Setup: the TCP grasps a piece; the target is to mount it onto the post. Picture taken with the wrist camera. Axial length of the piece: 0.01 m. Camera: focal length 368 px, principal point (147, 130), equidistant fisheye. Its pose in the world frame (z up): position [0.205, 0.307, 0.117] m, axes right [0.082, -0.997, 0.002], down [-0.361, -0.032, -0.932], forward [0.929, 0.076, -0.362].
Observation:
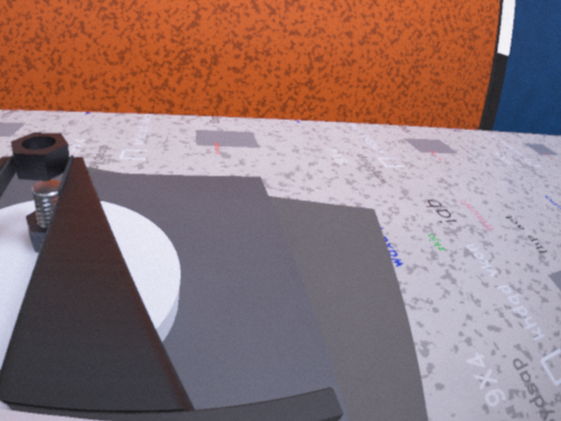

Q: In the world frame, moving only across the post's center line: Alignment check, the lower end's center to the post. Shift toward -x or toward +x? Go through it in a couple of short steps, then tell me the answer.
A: Move to the right ≈ 1.1 mm, along [0.39, -0.92, 0.00]
Move further from the camera ≈ -3.1 mm, along [0.92, 0.39, 0.00]
x: 1.1 × 0.39 + -3.1 × 0.92 = -2.4 mm
Final answer: -x
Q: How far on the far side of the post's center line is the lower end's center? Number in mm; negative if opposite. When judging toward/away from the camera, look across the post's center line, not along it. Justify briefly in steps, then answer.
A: Lower end at (41, 168), post at (47, 186)
Gap along the axis ≈ 6.1 mm
Pushed straight on, it lands at (43, 182)
Its miss has a component of 4.0 px further from the camera
Scale that way ≈ 1.3 px/mm
Offset = 4.0 / 1.3 = 3.1 mm
Final answer: 3.1
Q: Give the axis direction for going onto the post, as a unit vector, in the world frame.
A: [0.00, 0.00, -1.00]
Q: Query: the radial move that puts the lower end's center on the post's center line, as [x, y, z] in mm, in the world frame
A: [-2.4, -2.2, 0.0]
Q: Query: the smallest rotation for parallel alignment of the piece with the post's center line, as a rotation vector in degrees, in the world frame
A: [0, 0, 0]
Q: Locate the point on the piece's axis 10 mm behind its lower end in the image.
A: (38, 143)
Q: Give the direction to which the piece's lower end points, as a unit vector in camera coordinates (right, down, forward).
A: [0.00, 0.93, 0.36]
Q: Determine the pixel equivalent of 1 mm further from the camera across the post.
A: 1.3
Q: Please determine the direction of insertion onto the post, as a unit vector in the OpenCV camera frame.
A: [0.00, 0.93, 0.36]
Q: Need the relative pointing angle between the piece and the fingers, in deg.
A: 90
